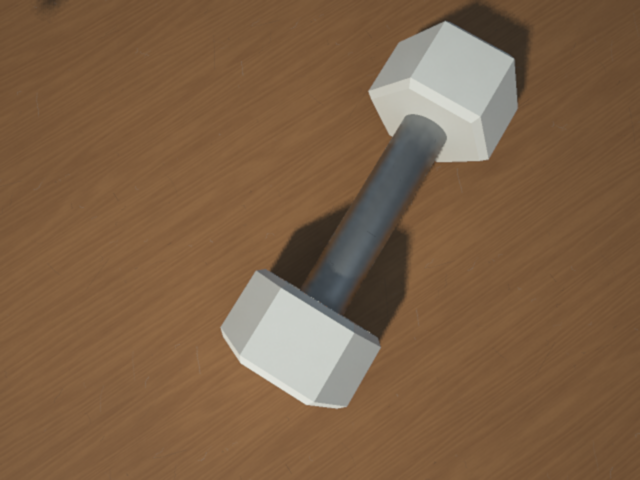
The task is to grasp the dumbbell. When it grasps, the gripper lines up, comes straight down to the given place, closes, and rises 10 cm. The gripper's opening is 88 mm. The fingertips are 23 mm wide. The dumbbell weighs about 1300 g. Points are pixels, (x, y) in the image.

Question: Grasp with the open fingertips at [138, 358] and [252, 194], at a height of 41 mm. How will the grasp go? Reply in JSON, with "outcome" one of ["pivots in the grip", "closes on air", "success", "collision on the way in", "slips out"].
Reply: {"outcome": "closes on air"}
